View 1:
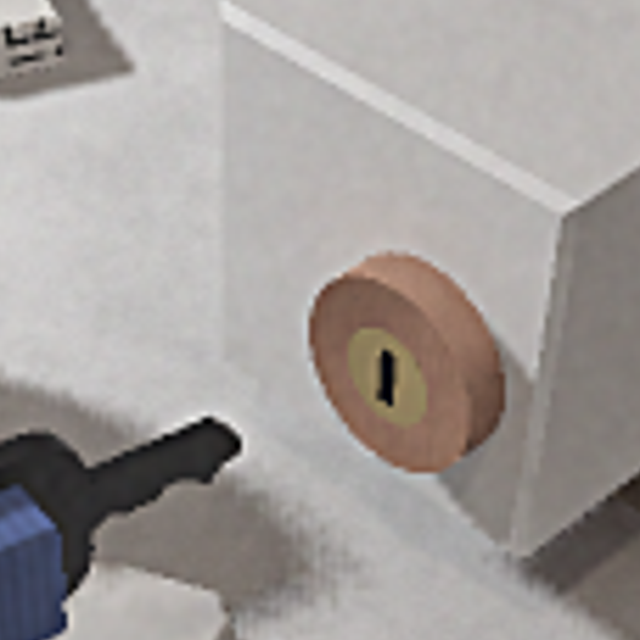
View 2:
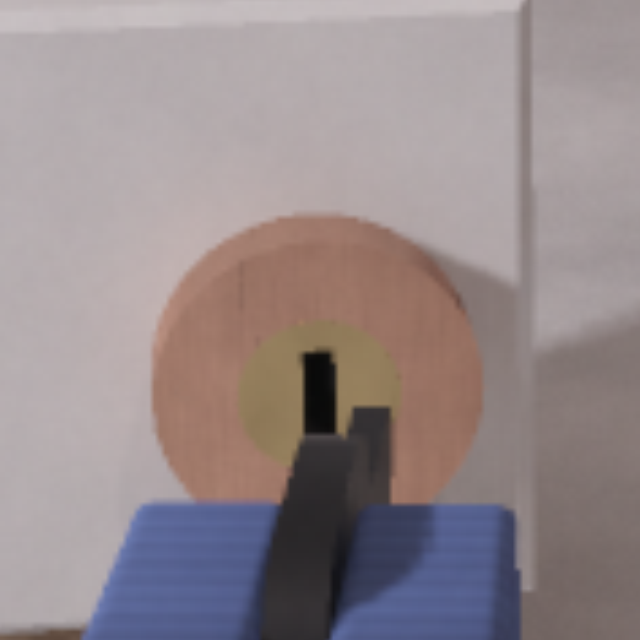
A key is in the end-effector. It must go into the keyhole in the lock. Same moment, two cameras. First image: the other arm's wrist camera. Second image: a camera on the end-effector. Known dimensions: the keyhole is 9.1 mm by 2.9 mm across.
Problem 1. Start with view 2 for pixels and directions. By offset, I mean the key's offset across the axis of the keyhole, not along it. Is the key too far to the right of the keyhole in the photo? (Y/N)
Y

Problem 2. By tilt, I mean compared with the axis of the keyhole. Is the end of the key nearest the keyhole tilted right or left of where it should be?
right

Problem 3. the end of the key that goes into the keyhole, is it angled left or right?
right

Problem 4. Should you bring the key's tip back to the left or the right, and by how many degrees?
The left, 10.3°

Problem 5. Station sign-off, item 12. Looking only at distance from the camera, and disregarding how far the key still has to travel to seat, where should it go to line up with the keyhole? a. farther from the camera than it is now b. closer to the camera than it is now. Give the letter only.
a

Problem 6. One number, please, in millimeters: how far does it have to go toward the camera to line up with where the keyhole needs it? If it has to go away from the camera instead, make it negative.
-9.4 mm

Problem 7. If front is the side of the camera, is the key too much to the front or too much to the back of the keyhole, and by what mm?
Too much to the front, 9.4 mm.
